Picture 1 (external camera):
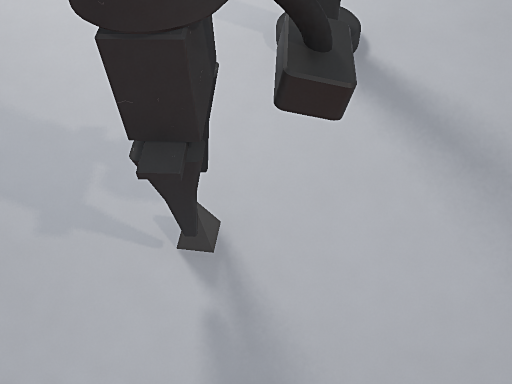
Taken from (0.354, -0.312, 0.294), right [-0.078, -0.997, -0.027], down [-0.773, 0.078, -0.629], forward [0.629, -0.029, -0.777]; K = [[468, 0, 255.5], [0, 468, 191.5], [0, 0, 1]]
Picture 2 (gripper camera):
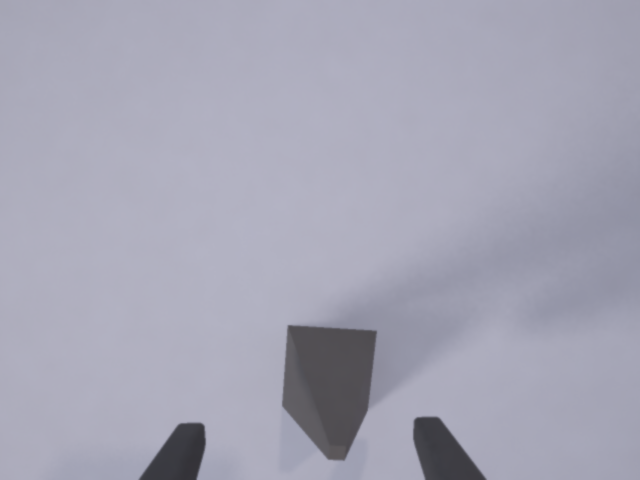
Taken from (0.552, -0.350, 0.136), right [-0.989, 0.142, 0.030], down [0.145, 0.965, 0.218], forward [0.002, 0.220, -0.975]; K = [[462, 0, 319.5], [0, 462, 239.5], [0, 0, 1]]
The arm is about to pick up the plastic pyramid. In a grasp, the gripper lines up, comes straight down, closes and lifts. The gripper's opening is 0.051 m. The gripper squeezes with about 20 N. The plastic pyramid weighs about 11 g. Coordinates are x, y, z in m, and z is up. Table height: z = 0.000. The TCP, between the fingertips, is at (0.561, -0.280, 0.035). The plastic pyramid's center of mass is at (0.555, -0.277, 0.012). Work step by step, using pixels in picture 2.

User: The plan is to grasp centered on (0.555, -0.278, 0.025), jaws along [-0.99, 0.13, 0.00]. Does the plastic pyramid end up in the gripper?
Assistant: Open fingertips: (237, 412) and (427, 407)
Their height above the table: 0.025 m
Way in: clear.
The fingers overlap it by 0.015 m from their tips.
Width at the pads: 0.013 m
Once gripped, the pads press on it about 15° from head-on.
Weight: about 11 g
Center of mass: (330, 388), 0.001 m horizontally from the middle of where it's gripped
The pads can hold that.
Answer: Yes
